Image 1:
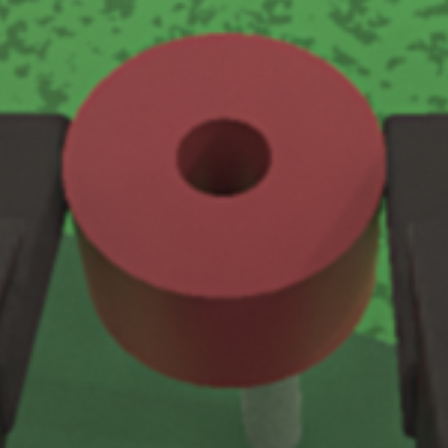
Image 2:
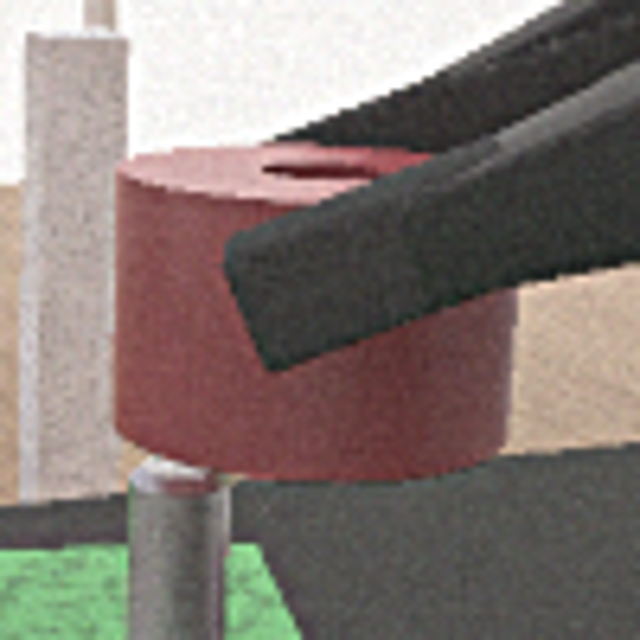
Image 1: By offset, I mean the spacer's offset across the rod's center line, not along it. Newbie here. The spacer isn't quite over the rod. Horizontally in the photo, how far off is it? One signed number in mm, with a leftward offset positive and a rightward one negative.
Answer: +3.0 mm
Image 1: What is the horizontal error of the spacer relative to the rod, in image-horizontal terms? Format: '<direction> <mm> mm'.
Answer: left 3.0 mm
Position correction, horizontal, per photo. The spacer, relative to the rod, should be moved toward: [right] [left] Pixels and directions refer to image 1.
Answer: Right
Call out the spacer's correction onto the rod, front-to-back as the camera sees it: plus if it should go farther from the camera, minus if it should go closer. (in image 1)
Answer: +9.4 mm
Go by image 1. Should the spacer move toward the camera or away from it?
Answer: away
